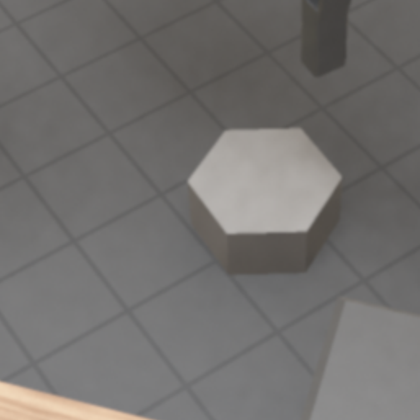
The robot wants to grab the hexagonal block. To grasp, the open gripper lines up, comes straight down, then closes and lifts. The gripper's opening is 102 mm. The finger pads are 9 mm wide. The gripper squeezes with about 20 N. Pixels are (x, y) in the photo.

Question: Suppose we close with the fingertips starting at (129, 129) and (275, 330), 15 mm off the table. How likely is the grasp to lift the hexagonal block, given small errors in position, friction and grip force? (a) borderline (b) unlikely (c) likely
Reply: a
